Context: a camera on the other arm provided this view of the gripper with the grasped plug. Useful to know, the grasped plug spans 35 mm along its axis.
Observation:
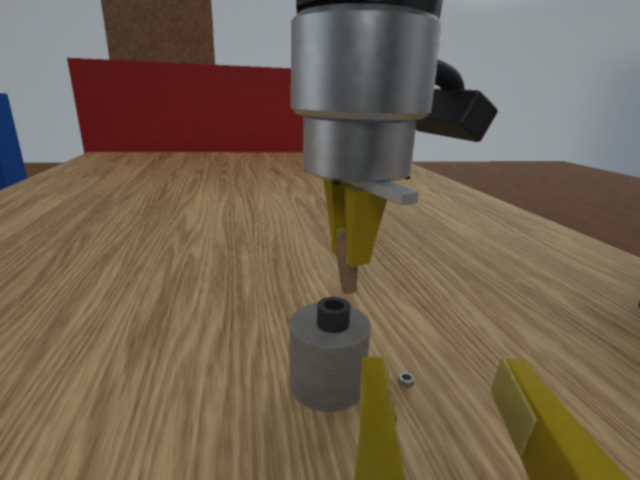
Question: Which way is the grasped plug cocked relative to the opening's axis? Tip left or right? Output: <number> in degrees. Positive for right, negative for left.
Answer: 6
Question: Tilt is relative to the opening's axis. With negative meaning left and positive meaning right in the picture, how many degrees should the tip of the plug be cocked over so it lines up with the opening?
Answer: -6°
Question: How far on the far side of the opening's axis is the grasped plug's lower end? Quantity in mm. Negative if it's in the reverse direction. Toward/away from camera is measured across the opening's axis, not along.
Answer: 4.0
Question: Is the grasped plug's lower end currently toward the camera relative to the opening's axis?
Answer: no
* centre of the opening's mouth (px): (334, 304)
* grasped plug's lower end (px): (349, 290)
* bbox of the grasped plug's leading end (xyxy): [341, 286, 356, 293]
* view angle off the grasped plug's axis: 60°
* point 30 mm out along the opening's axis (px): (336, 260)
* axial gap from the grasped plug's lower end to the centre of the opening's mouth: 8.9 mm
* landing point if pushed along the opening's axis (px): (348, 302)
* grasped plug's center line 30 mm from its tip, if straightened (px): (352, 245)
